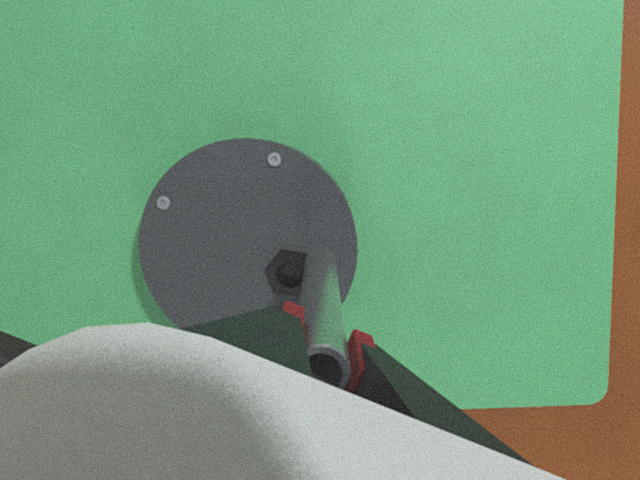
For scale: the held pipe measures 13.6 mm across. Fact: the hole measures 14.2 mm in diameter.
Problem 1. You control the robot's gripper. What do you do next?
Shift the held pipe 0.0150 m left and 0.0089 m down in the image. Then push it straight in.
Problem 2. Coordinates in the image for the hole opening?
(290, 273)
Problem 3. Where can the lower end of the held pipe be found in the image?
(320, 260)
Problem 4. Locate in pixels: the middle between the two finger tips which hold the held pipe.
(319, 339)
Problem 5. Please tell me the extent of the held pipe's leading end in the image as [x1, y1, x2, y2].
[305, 246, 334, 275]
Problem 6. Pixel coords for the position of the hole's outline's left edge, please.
(275, 273)
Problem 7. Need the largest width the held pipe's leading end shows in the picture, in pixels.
29 px
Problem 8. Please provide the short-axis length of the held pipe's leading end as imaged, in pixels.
29 px
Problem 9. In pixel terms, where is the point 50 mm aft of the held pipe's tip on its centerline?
(320, 287)
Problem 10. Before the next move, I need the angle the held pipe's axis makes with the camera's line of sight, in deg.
11°
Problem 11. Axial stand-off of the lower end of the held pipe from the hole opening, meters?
Unclear from nearly end-on: probably 0.0010 to 0.0280 m. A side view would help.
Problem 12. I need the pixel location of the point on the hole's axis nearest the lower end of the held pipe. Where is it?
(288, 279)
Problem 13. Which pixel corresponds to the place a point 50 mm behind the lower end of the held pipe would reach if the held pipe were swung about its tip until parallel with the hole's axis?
(315, 289)
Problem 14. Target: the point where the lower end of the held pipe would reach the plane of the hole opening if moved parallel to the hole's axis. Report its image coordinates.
(320, 255)
